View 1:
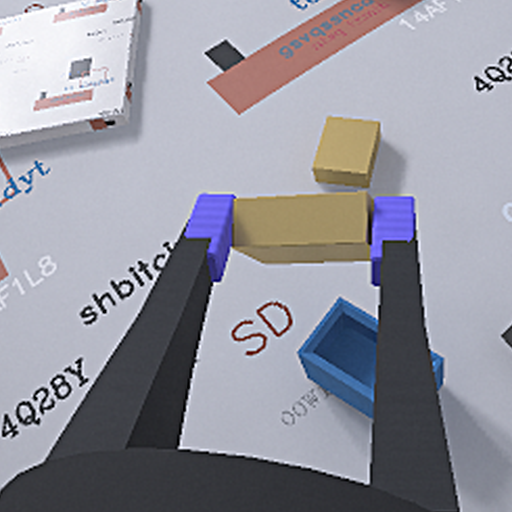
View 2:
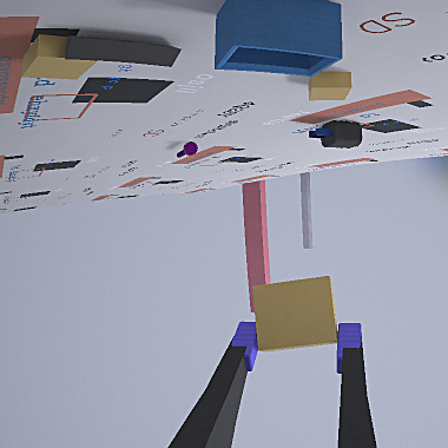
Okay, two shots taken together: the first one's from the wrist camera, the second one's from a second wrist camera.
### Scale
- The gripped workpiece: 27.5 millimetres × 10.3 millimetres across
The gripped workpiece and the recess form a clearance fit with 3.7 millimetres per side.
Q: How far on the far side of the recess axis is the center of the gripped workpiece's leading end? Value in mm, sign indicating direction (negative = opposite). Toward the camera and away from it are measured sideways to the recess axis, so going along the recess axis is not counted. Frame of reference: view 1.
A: -5
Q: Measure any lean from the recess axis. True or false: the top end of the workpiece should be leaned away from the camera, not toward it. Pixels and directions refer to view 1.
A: True
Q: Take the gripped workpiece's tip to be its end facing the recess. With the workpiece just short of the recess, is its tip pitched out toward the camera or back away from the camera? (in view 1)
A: Back away from the camera
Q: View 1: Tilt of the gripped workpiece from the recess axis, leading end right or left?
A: right
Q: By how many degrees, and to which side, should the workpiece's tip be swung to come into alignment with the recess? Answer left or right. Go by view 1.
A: 10 degrees, left
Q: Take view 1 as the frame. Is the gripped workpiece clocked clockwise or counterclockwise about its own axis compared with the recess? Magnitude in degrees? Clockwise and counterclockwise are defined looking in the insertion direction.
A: counterclockwise, 33 degrees
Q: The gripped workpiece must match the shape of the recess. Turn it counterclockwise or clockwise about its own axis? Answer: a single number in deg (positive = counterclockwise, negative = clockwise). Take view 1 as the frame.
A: -33
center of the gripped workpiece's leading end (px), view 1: (324, 240)
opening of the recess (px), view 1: (369, 355)
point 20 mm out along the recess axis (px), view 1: (365, 331)
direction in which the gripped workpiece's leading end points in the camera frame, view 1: [0.13, 0.21, 0.97]
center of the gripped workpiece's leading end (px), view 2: (292, 283)
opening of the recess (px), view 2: (277, 62)
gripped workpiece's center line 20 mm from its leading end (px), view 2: (298, 338)
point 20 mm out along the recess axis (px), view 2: (278, 110)
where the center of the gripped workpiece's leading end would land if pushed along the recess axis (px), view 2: (284, 55)
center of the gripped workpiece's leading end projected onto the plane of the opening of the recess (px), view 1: (357, 373)
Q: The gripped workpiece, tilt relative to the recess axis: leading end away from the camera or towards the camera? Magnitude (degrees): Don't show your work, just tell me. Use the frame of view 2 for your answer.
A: away, 21 degrees
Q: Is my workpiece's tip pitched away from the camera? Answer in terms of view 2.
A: Yes.
